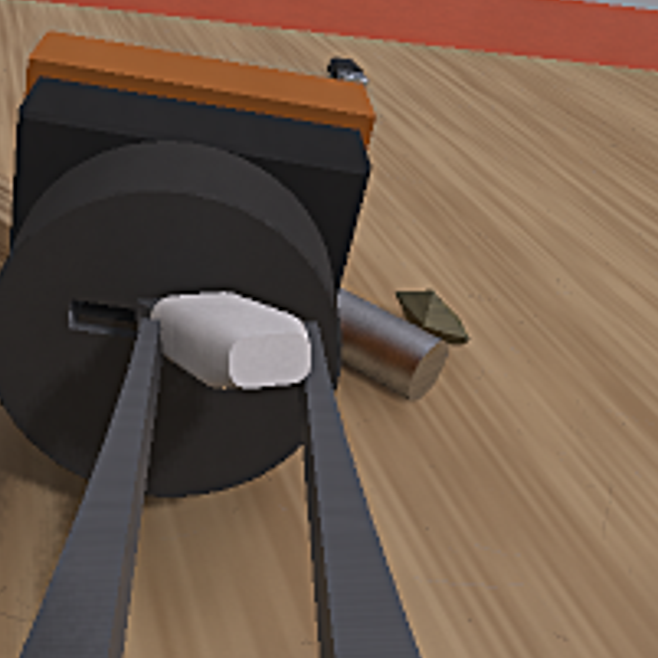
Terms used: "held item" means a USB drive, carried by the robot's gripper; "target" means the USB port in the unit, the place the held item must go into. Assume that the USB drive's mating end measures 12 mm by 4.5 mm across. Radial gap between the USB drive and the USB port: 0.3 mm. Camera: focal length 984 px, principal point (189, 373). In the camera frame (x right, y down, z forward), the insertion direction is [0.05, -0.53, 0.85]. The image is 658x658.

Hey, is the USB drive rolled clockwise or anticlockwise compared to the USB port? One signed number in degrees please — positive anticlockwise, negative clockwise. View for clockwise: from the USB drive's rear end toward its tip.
9

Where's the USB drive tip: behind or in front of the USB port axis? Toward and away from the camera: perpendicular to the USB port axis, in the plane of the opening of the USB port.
In front

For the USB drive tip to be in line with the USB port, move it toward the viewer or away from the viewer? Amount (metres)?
Away, 0.0050 m

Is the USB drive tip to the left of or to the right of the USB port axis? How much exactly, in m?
Right, 0.0095 m

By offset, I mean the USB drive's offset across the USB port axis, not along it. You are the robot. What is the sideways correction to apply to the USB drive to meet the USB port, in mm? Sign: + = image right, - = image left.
-9.5 mm

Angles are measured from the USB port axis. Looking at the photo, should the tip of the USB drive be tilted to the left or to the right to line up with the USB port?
To the right.

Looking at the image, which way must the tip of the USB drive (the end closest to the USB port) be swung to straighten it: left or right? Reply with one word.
right

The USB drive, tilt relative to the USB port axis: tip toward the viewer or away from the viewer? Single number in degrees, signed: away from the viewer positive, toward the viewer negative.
23

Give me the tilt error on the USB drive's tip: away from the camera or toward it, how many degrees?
Away from the camera, 23°

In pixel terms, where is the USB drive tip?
(174, 311)

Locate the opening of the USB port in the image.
(109, 320)

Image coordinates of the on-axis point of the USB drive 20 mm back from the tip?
(215, 332)

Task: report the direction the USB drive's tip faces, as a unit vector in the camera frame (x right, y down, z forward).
[-0.28, -0.20, 0.94]

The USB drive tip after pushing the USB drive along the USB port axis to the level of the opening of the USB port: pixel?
(175, 303)

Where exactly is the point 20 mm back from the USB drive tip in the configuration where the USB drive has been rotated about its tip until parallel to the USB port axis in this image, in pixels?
(165, 382)
